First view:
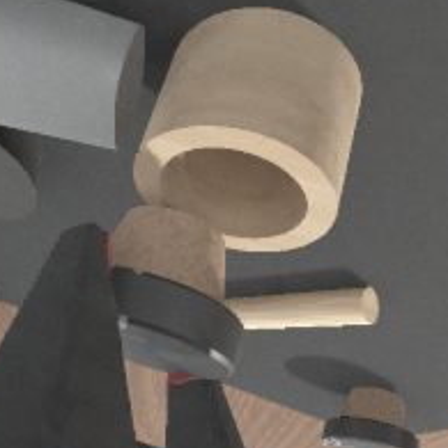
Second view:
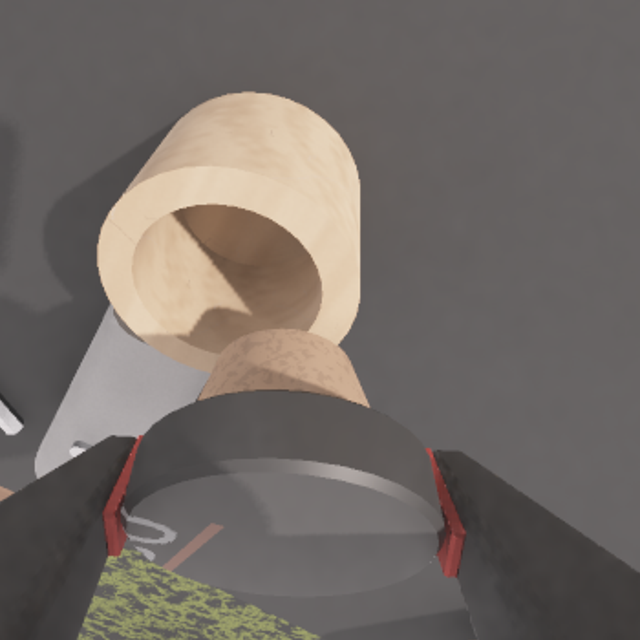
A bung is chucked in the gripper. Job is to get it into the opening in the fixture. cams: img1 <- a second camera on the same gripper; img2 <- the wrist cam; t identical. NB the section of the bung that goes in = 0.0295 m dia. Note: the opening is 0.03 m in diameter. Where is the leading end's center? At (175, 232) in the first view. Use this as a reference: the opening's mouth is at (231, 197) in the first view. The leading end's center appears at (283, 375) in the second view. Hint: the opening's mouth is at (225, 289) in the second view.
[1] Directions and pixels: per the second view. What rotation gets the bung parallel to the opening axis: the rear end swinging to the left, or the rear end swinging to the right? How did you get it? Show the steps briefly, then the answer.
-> Leading end at (283, 375)
20 mm back along its center line: (280, 489)
If it were straight, that would be at (266, 484)
The difference has a component of 15.0 px to the right
At about 7.18 px/mm, that's 15.0 / 7.18 = 2.1 mm
Its rear end leans asin(2.1 / 20) = 6° that way, so its leading end points to the left
=> Left
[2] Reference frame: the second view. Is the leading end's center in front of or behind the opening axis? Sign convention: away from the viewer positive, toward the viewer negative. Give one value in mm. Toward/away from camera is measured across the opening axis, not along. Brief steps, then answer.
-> The second view: leading end at (283, 375), opening at (225, 289)
The first view: leading end at (175, 232), opening at (231, 197)
Let g be the gap along the axis, d the offset away from the second view's camera, and s the offset to the right in the second view
s ≈ 12.3 mm
In the second view it looks 10.8 mm out along the axis: 0.66 g + 0.75 d - 0.09 s = 10.8
In the first view it looks -9.9 mm across the axis (right is positive): -0.96 d + 0.28 s = -9.9
Solving: g = 2.2 mm, d = 13.9 mm
=> +13.9
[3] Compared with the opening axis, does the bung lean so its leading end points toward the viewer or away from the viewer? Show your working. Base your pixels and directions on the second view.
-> Leading end at (283, 375)
20 mm back along its center line: (280, 489)
If it were straight, that would be at (266, 484)
The difference has a component of 2.5 px away from the viewer
At about 3.71 px/mm, that's 2.5 / 3.71 = 0.7 mm
Its rear end leans asin(0.7 / 20) = 2° that way, so its leading end points toward the viewer
=> Toward
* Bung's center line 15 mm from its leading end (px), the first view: (155, 293)
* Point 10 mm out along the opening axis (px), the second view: (210, 334)
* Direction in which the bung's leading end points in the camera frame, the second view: [0.07, -0.68, 0.73]
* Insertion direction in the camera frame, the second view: [0.16, -0.64, 0.75]
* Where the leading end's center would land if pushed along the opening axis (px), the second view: (285, 365)
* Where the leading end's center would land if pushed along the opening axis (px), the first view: (177, 223)
